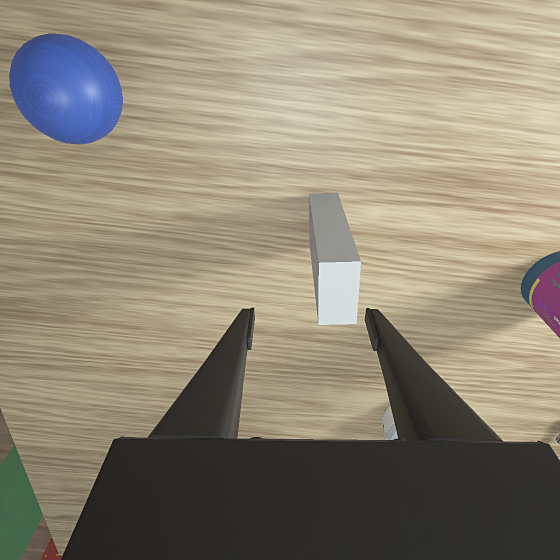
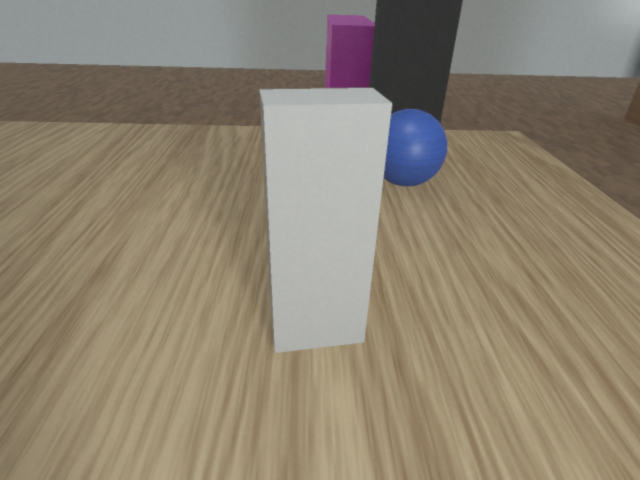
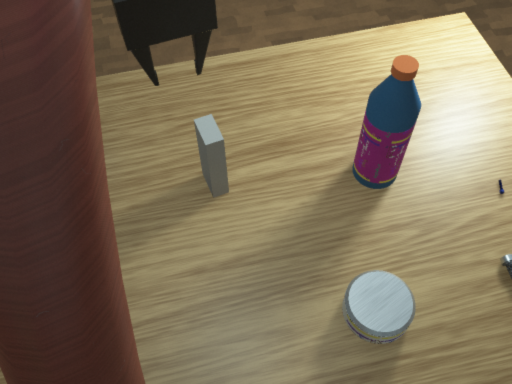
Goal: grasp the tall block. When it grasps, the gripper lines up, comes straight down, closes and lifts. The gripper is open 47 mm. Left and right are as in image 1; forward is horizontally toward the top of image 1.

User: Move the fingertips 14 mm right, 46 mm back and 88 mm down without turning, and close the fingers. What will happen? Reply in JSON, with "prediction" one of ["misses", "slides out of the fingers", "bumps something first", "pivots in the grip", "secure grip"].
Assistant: {"prediction": "secure grip"}

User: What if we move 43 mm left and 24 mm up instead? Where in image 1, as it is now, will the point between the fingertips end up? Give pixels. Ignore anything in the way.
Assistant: (198, 350)

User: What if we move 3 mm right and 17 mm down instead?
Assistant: (313, 292)

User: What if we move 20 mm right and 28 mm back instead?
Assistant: (349, 363)

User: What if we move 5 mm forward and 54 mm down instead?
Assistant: (305, 245)
